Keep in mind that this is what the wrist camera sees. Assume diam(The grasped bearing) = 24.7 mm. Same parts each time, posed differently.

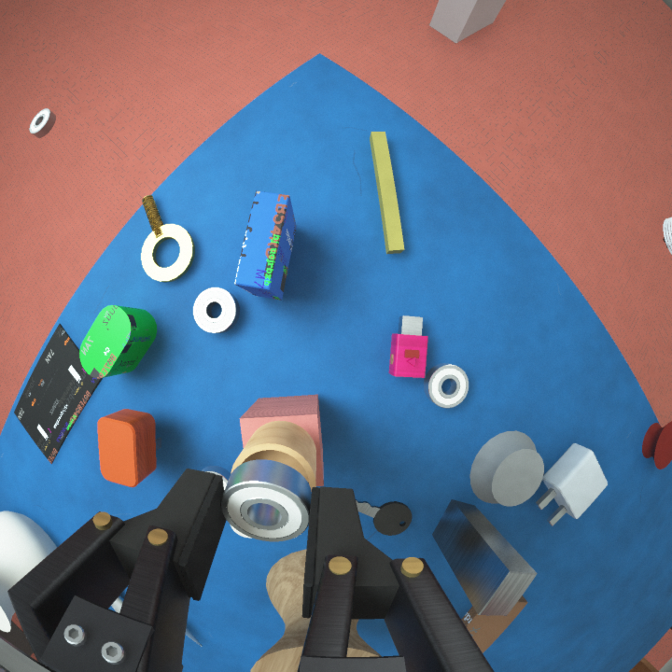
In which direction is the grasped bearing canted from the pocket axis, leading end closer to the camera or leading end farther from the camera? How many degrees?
closer, 17.2°
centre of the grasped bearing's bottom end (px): (269, 492)
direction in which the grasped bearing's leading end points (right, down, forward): [-0.01, -0.30, 0.95]

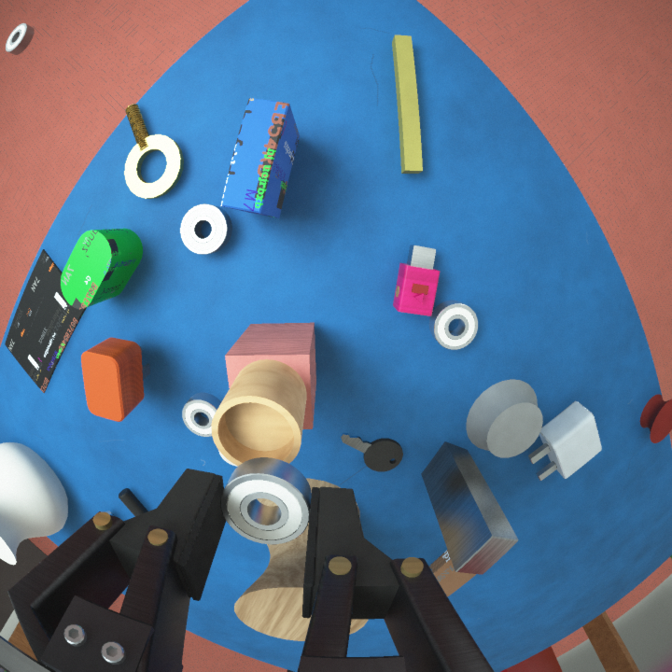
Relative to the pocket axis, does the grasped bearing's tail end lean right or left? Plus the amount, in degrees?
left, 3.6°
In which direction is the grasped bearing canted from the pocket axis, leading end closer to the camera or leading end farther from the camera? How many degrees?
farther, 9.0°
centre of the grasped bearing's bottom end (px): (269, 493)
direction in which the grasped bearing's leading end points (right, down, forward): [-0.02, -0.13, 0.99]

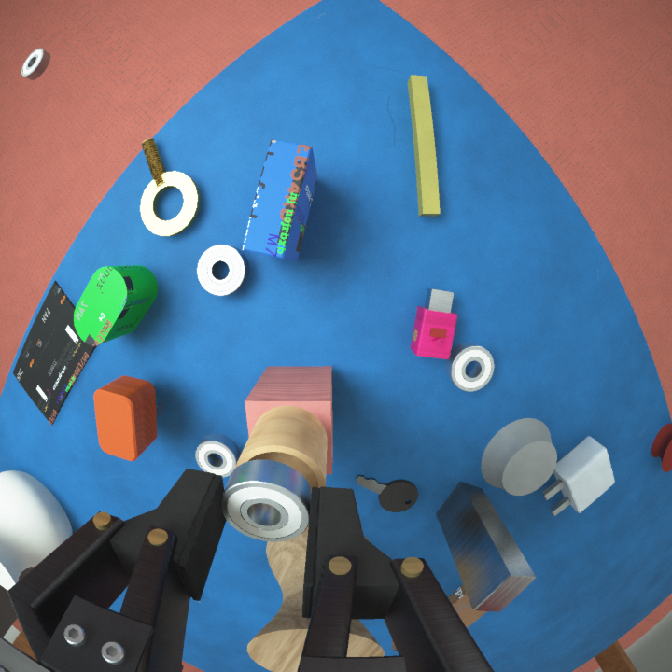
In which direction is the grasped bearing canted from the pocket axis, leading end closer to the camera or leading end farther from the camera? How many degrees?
closer, 6.1°
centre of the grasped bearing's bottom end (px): (269, 492)
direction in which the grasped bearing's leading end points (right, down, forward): [-0.01, -0.30, 0.95]
